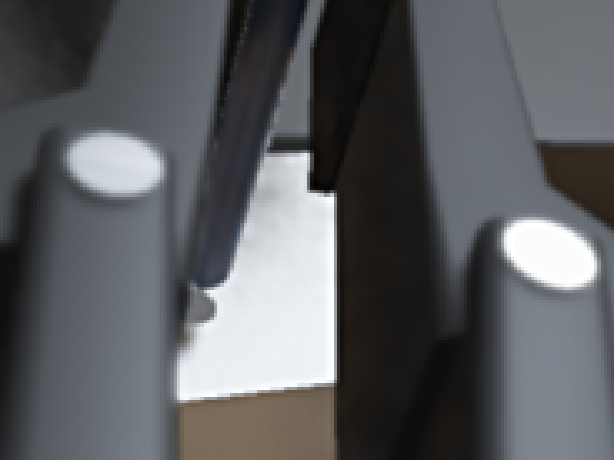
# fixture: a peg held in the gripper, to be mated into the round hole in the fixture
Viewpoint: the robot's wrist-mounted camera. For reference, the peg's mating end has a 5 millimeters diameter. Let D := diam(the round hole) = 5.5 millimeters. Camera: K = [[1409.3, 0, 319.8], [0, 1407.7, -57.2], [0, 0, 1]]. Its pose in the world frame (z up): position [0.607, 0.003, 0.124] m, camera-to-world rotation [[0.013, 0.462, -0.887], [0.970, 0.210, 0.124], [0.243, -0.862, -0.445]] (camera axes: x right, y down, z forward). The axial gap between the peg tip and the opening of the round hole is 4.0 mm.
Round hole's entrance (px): (190, 305)
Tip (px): (203, 282)
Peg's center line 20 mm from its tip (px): (247, 121)
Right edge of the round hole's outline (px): (217, 312)
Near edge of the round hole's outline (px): (185, 324)
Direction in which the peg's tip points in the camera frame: [-0.24, 0.86, 0.45]
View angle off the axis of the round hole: 48.3°
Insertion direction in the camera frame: [-0.24, 0.86, 0.45]
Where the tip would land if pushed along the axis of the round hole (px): (195, 312)
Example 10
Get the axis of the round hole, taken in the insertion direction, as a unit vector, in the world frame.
[0.00, 0.00, -1.00]
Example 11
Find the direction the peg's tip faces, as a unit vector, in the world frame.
[0.00, 0.00, -1.00]
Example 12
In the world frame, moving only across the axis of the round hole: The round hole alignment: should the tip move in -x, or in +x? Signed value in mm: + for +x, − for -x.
-1
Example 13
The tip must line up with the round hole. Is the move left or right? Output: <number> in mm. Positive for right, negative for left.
-1
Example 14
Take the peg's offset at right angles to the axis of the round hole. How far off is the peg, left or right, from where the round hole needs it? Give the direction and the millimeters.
1 mm right
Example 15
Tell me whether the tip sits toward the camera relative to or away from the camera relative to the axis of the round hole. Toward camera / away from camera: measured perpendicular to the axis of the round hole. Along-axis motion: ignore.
Toward
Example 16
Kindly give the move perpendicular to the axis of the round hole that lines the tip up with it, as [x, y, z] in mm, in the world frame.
[-0.9, -0.5, 0.0]
